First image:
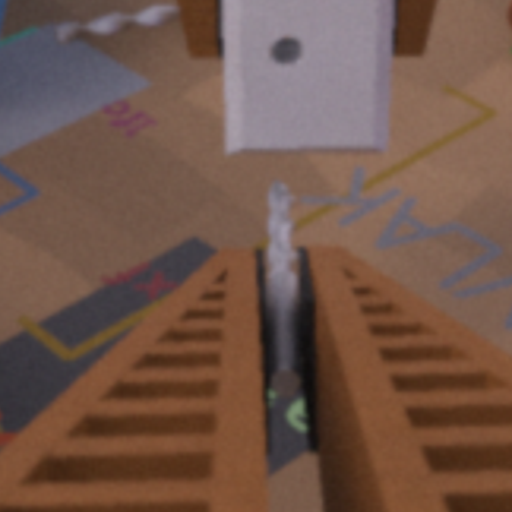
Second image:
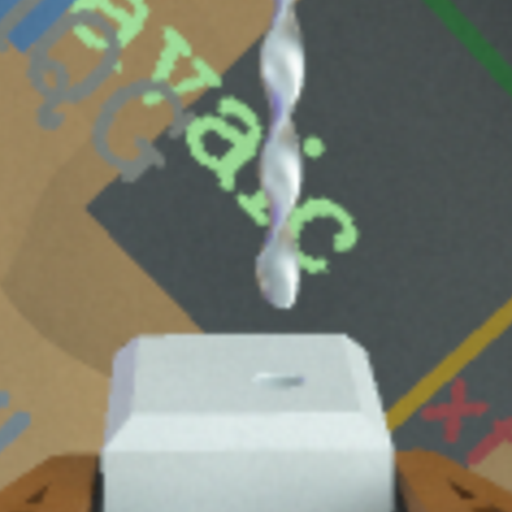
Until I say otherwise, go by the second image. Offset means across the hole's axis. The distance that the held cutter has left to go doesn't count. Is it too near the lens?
No
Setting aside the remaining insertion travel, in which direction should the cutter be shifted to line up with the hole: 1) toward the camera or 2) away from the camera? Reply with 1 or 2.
1
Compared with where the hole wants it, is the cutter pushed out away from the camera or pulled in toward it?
Pushed out
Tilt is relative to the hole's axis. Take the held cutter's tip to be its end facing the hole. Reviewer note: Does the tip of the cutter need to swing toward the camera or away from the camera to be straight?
The tip needs to swing 11° toward the camera.
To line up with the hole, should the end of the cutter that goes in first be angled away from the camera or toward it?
toward
